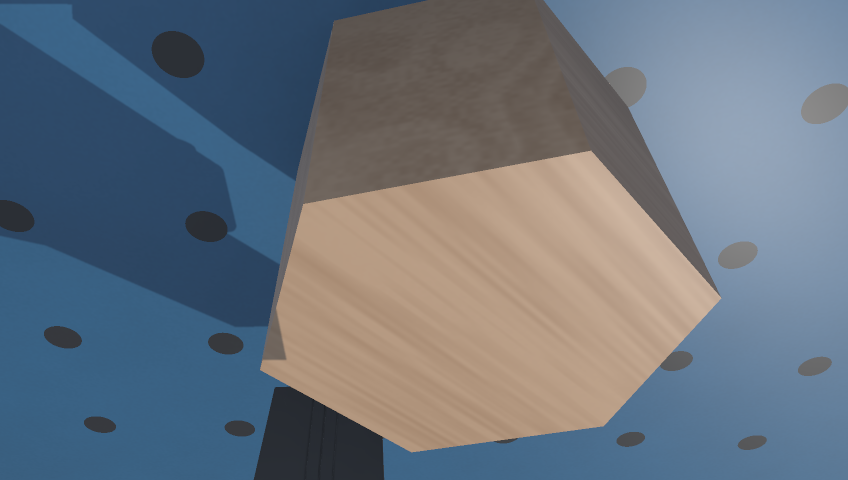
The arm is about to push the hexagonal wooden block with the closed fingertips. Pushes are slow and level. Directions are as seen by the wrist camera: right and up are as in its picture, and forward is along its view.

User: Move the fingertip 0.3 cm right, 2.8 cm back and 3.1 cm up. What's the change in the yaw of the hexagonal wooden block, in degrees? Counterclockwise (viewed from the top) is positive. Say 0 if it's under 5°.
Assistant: -19
